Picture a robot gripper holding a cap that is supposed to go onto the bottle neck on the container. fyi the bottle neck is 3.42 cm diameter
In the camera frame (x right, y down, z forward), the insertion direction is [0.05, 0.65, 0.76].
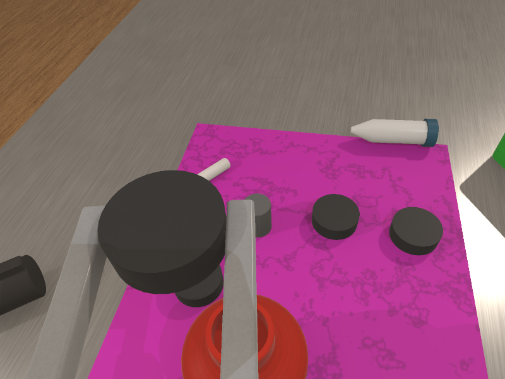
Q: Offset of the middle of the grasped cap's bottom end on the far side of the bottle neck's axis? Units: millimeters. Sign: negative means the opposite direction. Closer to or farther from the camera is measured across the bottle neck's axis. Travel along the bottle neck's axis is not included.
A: 6.5
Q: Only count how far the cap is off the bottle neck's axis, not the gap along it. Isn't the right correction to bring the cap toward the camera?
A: Yes
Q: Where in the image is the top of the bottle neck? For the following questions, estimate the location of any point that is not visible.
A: [239, 330]
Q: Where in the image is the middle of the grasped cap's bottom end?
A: [170, 240]
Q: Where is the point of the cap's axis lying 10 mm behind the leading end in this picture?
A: [164, 222]
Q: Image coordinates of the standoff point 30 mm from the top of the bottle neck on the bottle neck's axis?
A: [234, 304]
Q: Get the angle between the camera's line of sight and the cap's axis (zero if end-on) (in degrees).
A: 36°
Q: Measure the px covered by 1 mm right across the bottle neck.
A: 2.1
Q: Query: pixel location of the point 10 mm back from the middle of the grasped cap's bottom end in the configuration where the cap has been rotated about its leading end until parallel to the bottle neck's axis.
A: [164, 222]
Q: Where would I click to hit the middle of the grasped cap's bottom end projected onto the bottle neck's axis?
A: [221, 241]
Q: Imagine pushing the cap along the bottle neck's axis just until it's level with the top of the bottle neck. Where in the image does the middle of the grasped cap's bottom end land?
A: [204, 329]
